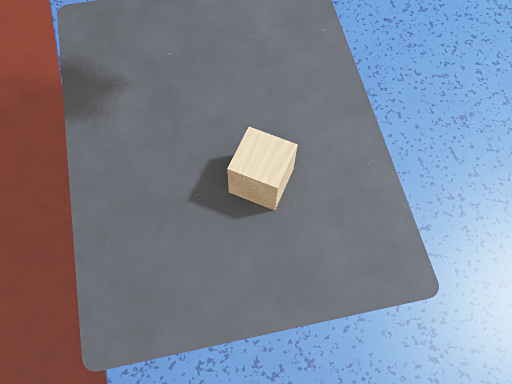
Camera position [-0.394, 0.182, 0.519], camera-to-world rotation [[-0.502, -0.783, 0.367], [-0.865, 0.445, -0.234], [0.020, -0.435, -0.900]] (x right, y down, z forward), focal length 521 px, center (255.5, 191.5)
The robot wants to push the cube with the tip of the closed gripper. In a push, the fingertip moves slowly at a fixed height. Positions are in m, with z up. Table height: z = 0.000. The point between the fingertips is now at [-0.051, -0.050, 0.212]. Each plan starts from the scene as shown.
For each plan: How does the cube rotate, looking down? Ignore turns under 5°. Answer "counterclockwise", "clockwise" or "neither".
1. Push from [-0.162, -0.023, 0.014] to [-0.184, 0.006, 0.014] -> clockwise
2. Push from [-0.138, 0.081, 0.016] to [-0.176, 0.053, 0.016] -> counterclockwise
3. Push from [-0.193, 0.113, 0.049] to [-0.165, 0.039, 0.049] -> clockwise
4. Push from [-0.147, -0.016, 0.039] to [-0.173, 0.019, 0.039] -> clockwise
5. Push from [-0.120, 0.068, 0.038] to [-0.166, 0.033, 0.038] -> clockwise
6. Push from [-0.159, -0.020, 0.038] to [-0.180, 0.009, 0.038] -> clockwise
